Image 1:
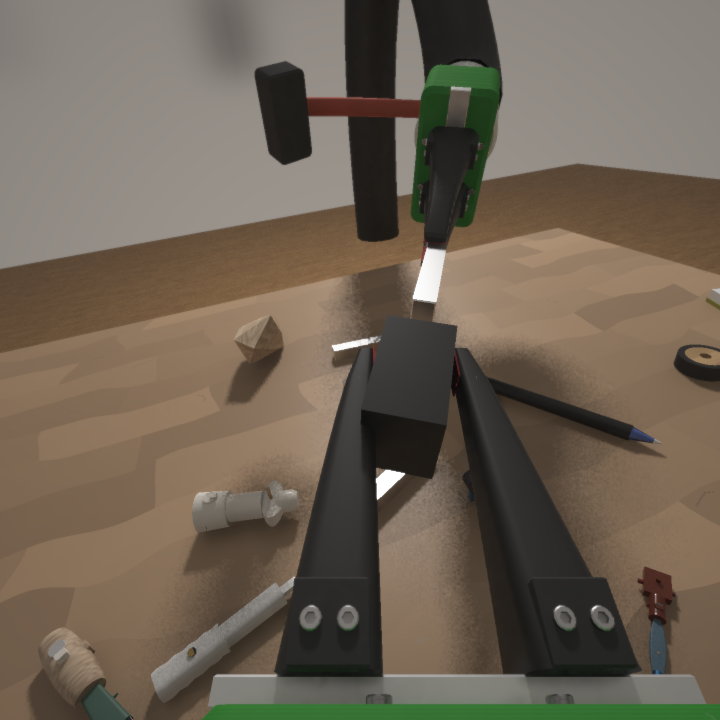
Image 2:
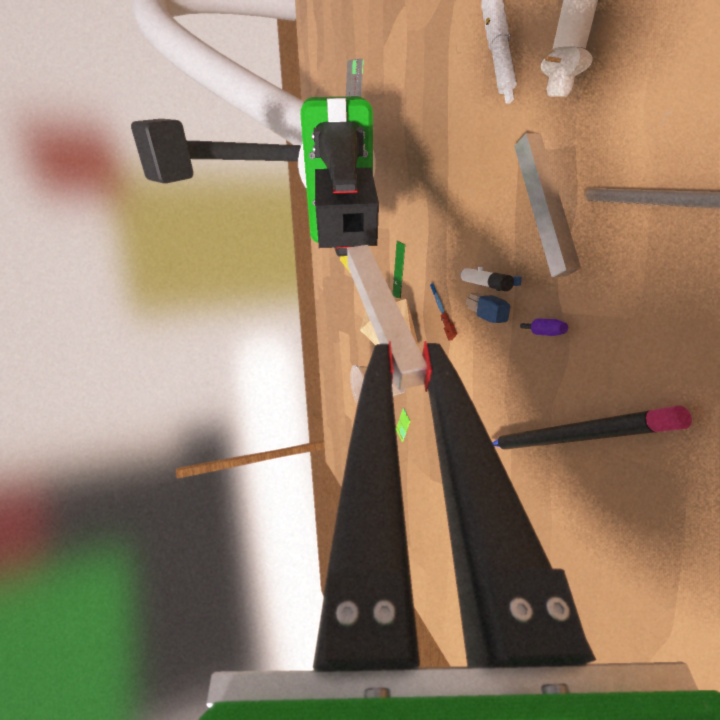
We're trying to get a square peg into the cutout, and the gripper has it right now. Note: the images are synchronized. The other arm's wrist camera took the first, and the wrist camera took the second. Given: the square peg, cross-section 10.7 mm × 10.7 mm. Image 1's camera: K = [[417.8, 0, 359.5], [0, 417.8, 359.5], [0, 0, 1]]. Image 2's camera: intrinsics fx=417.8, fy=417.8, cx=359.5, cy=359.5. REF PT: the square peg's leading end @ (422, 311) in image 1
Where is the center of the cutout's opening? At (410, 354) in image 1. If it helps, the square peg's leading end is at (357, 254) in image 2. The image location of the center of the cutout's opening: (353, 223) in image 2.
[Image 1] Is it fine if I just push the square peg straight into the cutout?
No. Swing the square peg's back end 10.4° nearer to the camera, pivoting on its tip. Move the square peg 1.7 mm to the left. Then slide it straight in.

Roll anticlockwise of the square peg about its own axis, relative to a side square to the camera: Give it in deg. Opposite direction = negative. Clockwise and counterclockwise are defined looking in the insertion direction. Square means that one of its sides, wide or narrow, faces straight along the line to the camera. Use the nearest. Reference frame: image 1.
-3.7
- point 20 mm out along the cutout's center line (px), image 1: (416, 322)
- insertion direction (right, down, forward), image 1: [-0.22, 0.72, -0.66]
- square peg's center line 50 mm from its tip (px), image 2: (386, 319)
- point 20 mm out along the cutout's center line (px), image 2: (356, 243)
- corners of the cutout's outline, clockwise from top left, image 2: (343, 214), (363, 213), (363, 231), (343, 232)
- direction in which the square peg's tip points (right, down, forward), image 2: [-0.26, -0.73, 0.64]
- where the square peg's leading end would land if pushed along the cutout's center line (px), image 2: (353, 225)
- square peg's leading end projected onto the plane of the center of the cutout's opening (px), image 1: (414, 354)

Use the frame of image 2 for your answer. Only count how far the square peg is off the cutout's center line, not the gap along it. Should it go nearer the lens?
Yes

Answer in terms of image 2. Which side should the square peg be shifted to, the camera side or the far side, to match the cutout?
The camera side, 1.7 mm.
